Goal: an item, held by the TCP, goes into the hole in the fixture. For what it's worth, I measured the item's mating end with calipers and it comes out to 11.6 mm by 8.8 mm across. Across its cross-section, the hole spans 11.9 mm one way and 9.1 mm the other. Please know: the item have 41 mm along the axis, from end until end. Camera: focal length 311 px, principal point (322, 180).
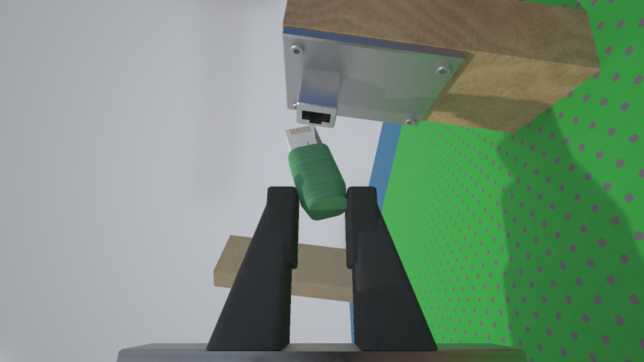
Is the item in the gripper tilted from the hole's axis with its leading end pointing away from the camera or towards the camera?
Away
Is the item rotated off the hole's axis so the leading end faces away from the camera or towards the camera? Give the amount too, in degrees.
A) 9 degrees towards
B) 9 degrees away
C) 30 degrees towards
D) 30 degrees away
D
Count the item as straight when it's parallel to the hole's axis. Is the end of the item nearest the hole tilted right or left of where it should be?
left
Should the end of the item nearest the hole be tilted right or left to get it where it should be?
right
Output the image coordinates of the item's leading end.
(300, 134)
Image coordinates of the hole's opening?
(316, 116)
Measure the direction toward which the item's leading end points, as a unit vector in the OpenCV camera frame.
[-0.26, -0.66, 0.71]
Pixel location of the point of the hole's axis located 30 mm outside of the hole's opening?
(306, 184)
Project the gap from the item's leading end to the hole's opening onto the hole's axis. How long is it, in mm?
9.7 mm
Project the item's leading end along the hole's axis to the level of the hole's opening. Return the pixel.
(303, 113)
